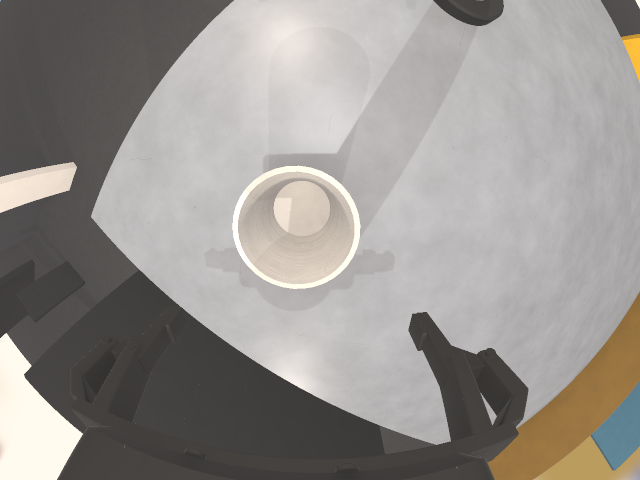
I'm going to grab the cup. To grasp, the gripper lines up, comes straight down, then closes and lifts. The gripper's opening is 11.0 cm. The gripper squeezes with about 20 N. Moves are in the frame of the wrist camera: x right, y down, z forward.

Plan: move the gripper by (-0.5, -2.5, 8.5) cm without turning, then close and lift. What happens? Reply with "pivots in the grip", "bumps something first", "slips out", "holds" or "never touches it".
slips out

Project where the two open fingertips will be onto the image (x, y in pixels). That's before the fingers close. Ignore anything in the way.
(230, 255) and (368, 257)

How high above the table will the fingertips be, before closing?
3.7 cm

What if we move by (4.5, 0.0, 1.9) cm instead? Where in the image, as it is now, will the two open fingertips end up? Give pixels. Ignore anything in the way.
(277, 311) and (466, 305)

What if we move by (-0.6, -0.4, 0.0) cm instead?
(174, 306) and (398, 314)
